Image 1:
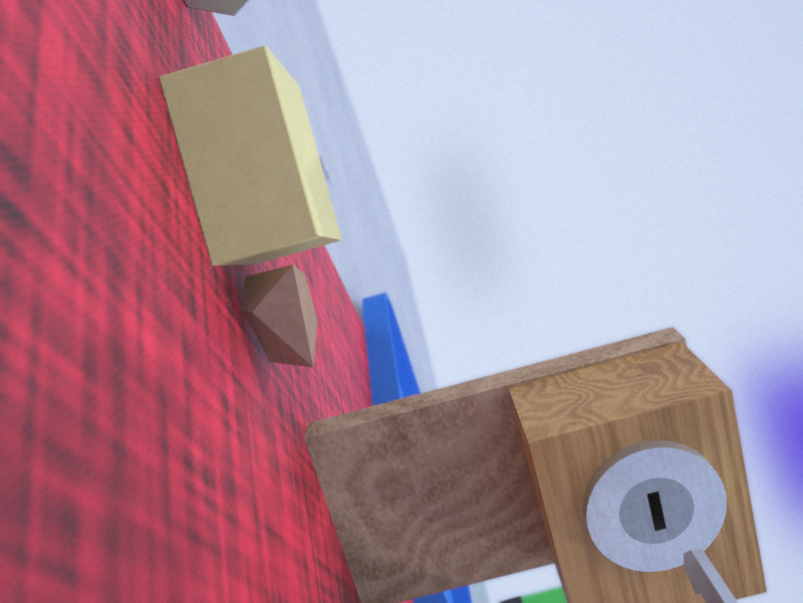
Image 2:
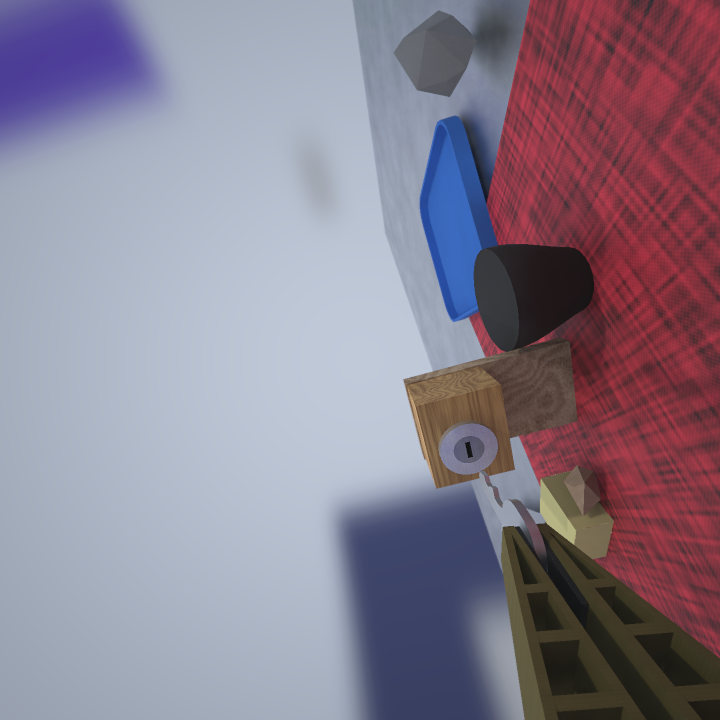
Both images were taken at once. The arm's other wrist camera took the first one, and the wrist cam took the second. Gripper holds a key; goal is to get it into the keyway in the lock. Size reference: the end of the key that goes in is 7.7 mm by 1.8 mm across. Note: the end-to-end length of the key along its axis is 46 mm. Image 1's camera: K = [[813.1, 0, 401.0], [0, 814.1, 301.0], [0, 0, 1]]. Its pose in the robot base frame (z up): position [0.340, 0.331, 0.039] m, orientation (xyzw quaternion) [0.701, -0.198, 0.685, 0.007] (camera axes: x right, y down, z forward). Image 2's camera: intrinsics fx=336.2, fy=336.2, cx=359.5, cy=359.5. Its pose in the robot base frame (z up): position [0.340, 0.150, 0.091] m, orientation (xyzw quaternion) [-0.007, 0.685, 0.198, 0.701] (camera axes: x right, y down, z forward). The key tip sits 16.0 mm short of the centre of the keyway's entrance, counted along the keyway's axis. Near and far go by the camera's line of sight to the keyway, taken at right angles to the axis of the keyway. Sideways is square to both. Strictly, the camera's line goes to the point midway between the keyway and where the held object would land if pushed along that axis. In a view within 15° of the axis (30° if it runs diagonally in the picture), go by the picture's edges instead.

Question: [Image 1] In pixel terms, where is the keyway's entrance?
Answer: [656, 511]
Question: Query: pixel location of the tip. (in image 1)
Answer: [689, 559]
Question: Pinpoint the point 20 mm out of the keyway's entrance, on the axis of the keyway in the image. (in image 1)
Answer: [696, 578]
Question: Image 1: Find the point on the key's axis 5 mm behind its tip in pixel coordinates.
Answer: [700, 577]
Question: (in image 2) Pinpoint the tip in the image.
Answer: [481, 473]
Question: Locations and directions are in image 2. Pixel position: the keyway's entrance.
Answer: [469, 449]
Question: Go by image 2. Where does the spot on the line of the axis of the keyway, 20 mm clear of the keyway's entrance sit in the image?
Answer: [485, 477]
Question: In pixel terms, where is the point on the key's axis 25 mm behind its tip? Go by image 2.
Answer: [508, 520]
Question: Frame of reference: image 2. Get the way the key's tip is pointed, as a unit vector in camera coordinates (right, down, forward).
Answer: [0.00, -0.29, 0.96]
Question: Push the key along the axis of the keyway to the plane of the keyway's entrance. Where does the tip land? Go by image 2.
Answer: [468, 451]
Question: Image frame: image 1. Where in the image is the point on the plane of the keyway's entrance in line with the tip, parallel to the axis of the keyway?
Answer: [657, 507]
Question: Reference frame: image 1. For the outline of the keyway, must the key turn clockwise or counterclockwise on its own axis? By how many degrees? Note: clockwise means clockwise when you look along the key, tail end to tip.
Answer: counterclockwise, 10.7 deg
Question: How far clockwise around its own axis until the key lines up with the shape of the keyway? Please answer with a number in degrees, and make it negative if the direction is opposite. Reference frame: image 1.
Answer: -10.7
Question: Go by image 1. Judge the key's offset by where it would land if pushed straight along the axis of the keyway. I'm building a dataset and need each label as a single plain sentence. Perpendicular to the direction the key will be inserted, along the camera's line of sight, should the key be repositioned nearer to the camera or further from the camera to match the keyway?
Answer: It should be repositioned further from the camera.
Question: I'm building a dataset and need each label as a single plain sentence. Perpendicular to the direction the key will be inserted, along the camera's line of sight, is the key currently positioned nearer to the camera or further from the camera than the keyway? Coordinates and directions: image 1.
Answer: It is positioned nearer to the camera.
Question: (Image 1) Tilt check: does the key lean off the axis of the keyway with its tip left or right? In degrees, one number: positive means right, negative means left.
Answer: -0.8
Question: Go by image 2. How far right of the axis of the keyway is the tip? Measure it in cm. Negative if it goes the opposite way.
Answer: -0.06
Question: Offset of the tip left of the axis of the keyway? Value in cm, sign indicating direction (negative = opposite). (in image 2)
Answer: 0.06
